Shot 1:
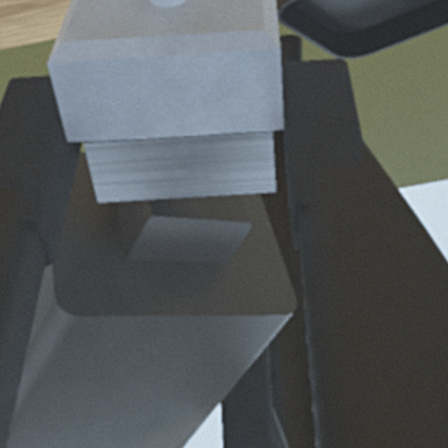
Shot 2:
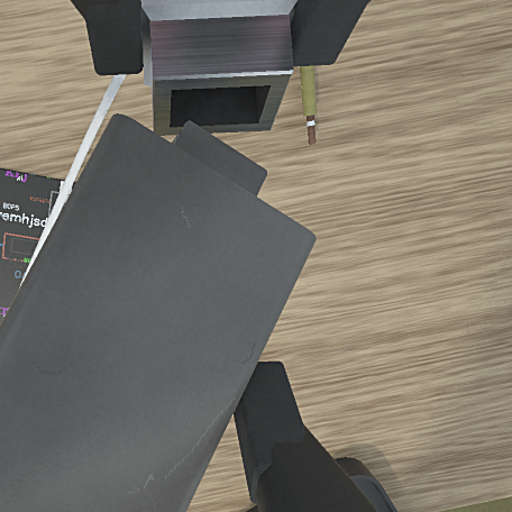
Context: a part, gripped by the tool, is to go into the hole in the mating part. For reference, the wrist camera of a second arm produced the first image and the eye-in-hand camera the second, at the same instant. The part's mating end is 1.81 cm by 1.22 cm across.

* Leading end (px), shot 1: (195, 190)
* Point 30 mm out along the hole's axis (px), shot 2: (226, 254)
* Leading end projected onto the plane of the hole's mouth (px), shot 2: (215, 112)
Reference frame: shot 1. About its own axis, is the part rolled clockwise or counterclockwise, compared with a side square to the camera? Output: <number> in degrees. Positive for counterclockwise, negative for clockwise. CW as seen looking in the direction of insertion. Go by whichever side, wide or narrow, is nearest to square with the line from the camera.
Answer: -36
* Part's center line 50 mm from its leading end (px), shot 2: (102, 383)
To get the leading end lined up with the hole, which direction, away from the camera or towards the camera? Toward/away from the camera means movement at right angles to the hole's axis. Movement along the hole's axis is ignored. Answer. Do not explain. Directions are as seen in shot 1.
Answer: Towards
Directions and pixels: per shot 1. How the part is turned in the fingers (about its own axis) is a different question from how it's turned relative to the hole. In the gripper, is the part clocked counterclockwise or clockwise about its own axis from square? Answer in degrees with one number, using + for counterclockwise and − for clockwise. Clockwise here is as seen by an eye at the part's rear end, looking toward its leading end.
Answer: -16
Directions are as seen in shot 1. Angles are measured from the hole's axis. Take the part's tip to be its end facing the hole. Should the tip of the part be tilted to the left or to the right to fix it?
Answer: The tip should be tilted to the left.
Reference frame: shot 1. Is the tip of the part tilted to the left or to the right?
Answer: The tip is tilted to the right.
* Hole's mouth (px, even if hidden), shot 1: (190, 153)
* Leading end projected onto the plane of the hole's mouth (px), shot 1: (189, 146)
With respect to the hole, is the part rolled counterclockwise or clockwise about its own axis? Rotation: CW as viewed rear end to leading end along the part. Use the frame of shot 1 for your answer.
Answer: Clockwise
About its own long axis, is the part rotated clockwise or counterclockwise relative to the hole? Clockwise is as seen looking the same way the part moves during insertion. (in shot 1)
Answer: Clockwise
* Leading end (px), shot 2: (218, 156)
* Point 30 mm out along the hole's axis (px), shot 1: (208, 280)
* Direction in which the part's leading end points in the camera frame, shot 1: [0.44, -0.75, -0.49]
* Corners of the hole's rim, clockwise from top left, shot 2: (171, 89), (271, 85), (258, 123), (169, 127)
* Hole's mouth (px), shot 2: (217, 107)
